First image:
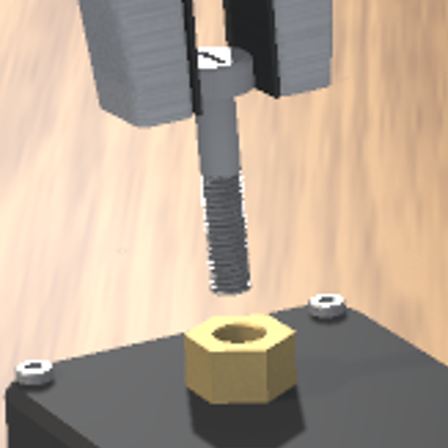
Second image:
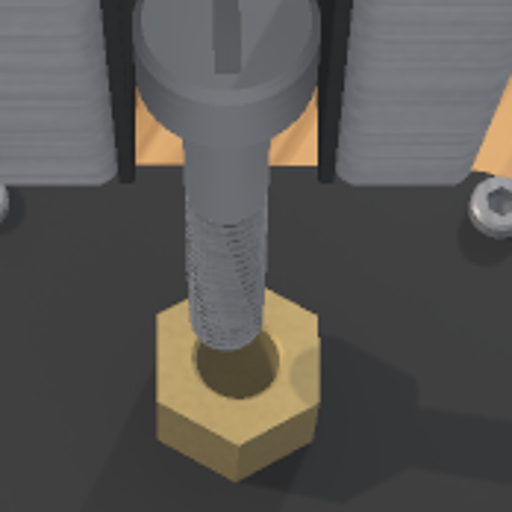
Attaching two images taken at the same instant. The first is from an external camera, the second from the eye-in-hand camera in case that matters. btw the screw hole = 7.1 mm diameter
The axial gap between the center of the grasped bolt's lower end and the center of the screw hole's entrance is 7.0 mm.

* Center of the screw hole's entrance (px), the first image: [239, 333]
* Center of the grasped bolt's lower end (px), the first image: [231, 289]
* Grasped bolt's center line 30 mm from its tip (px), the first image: [213, 88]
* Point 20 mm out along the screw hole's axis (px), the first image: [235, 202]
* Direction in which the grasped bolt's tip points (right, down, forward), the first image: [0.04, 0.95, 0.31]
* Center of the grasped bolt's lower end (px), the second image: [226, 319]
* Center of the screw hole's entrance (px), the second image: [238, 358]
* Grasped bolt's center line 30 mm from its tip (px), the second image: [226, 69]
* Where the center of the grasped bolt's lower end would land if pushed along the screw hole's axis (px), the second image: [224, 358]
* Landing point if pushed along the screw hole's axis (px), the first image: [232, 334]

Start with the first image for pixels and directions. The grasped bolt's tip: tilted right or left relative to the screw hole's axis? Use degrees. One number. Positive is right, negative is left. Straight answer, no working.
3

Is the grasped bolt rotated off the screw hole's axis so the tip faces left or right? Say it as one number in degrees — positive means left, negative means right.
-3

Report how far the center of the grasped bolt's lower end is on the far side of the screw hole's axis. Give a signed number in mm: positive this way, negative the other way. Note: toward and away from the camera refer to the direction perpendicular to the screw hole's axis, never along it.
-0.5

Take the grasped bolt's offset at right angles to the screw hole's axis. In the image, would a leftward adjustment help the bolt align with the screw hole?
No

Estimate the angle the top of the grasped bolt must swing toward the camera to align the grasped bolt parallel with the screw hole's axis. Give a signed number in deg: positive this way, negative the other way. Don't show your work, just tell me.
2

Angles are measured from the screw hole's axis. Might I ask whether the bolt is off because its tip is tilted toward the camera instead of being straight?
Yes
